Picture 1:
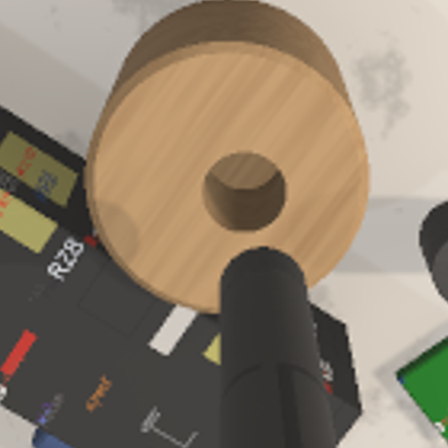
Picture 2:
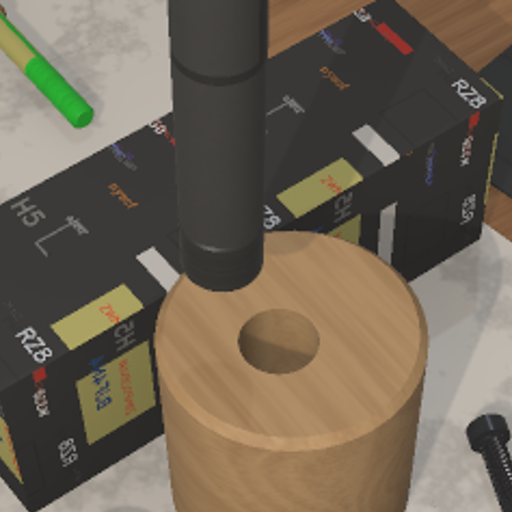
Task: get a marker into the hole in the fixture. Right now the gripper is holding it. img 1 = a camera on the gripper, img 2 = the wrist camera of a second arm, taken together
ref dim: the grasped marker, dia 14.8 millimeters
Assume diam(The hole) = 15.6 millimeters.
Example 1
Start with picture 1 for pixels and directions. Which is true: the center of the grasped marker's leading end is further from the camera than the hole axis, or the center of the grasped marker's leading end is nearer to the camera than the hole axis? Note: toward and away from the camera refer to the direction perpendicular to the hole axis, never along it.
further

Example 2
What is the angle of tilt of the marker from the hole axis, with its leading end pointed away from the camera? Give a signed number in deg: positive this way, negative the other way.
2

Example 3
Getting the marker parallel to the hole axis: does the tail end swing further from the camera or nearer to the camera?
further
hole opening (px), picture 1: (244, 192)
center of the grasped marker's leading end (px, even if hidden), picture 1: (262, 286)
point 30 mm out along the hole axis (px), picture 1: (244, 247)
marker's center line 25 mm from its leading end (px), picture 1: (267, 341)
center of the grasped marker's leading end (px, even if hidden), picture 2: (222, 262)
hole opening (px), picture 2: (278, 341)
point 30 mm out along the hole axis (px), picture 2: (278, 236)
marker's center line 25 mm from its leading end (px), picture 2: (220, 165)
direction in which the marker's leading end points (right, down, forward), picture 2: [-0.03, 0.45, 0.89]
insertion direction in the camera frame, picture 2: [-0.01, 0.48, 0.88]
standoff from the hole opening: 22.8 mm
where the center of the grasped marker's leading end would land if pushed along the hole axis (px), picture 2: (226, 340)
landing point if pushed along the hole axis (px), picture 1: (260, 241)

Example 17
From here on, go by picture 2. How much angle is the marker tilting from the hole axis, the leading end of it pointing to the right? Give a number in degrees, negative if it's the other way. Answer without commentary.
-1
